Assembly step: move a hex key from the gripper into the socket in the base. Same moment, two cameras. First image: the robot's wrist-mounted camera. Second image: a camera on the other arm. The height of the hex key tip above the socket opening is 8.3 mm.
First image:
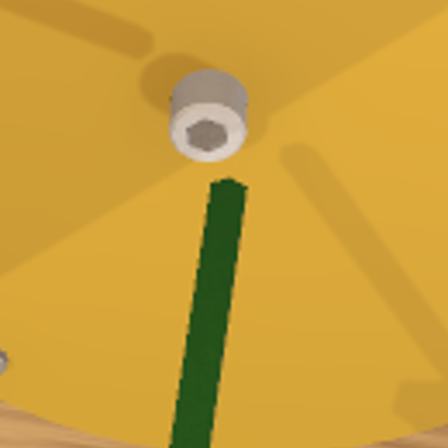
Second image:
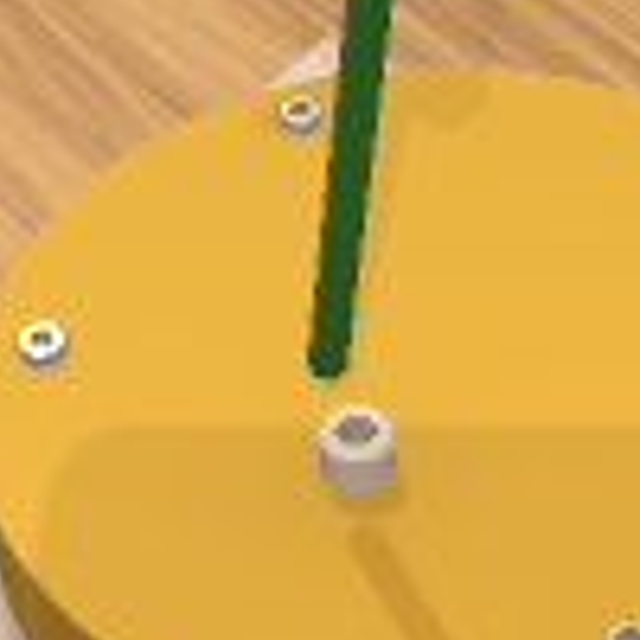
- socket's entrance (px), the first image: (207, 135)
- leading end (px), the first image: (228, 189)
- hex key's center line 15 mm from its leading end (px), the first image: (209, 319)
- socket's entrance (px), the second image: (355, 430)
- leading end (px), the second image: (326, 368)
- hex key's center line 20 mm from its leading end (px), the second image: (344, 215)
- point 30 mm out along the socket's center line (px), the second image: (348, 207)
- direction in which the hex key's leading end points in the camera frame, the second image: [-0.09, 0.76, 0.64]
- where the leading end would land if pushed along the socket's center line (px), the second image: (329, 426)
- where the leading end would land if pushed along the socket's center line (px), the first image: (232, 127)
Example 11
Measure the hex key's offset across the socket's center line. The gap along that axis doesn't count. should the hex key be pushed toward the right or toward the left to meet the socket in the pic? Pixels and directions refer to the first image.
toward the left
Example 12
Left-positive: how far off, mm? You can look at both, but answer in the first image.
-2.5 mm
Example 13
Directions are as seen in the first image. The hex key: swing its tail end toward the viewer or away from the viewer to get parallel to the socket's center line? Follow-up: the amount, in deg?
5° toward
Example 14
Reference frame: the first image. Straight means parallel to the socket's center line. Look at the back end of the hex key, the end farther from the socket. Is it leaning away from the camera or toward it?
Away
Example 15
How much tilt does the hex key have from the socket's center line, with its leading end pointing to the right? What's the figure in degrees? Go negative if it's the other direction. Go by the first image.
+4
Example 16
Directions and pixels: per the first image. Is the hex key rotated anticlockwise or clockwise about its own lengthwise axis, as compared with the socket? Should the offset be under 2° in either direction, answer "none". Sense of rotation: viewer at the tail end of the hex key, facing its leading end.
clockwise
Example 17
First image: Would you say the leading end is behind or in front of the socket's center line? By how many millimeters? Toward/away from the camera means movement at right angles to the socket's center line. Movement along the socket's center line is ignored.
1.3 mm in front
